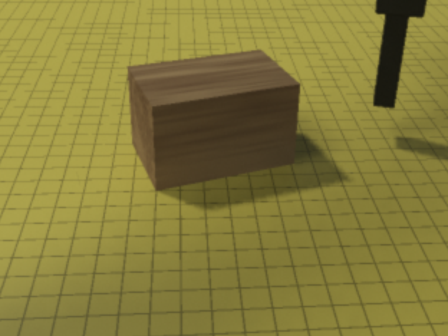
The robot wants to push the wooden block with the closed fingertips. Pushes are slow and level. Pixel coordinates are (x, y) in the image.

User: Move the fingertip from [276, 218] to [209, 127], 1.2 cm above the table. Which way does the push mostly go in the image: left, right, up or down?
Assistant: up

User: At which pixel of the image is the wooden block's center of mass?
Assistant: [211, 115]

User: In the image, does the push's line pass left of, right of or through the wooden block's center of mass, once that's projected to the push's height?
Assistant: Through it

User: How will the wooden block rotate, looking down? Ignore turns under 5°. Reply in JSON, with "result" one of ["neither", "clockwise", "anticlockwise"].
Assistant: {"result": "neither"}
